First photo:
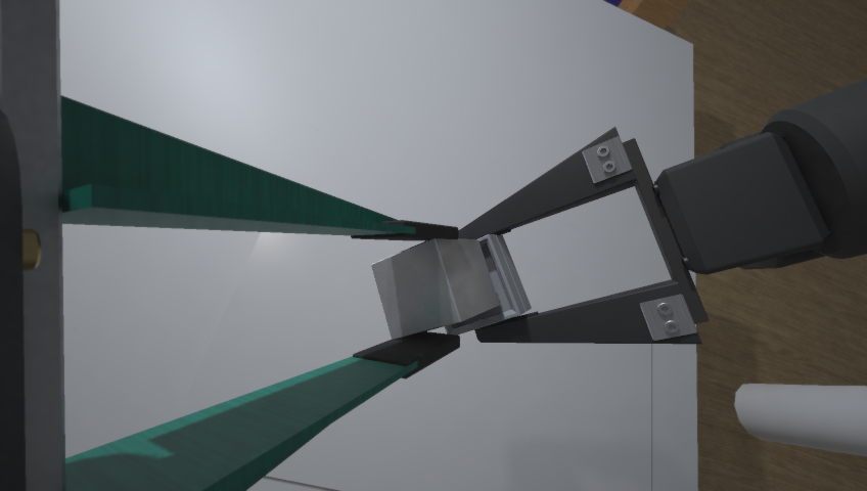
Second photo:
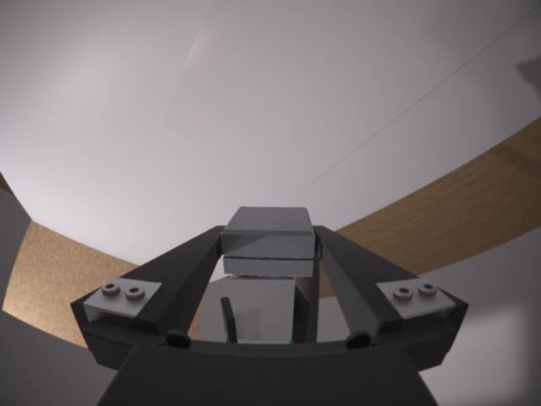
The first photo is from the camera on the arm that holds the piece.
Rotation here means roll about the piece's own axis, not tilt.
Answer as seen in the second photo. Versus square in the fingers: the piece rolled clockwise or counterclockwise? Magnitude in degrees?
Clockwise, 18°

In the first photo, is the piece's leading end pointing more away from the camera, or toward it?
Away

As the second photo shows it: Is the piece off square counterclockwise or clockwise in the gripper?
Clockwise
